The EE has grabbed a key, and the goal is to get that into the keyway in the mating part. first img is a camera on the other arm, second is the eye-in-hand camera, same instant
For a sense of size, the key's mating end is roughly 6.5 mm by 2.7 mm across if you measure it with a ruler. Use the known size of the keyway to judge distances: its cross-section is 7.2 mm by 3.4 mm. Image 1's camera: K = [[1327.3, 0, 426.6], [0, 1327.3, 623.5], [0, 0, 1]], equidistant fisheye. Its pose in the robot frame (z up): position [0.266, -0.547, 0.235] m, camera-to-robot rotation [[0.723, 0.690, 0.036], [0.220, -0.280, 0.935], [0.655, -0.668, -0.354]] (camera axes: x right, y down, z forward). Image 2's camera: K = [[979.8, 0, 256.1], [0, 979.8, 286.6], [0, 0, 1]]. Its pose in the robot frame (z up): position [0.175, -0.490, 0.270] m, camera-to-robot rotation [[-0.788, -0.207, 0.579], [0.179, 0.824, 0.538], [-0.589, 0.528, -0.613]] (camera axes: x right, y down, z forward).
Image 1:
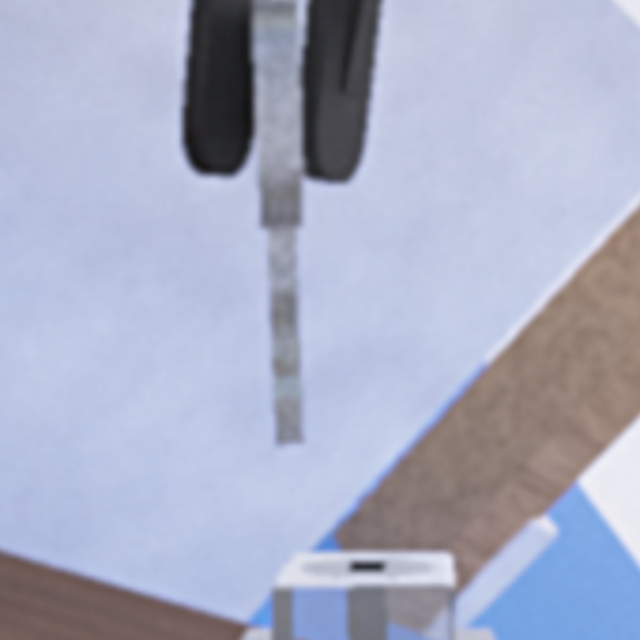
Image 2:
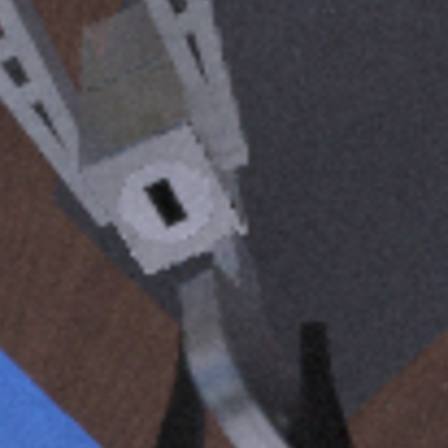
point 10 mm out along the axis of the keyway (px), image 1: (366, 460)

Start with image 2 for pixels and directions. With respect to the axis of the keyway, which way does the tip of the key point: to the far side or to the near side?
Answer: far side

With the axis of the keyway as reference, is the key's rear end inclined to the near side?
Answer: yes
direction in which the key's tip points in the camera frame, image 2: [-0.11, -0.51, 0.85]
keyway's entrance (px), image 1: (367, 567)
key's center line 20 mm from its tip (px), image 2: (245, 326)
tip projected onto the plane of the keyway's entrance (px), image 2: (220, 191)
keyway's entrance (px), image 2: (166, 203)

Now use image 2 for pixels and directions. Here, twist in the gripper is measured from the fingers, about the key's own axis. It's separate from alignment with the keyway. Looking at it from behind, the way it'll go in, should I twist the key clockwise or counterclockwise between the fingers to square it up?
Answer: clockwise

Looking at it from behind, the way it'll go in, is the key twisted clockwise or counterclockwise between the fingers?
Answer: counterclockwise
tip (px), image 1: (289, 443)
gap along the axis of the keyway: 11.5 mm
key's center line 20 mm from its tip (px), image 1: (281, 229)
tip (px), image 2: (230, 239)
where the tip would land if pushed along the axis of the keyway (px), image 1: (291, 564)
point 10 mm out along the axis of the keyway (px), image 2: (170, 244)
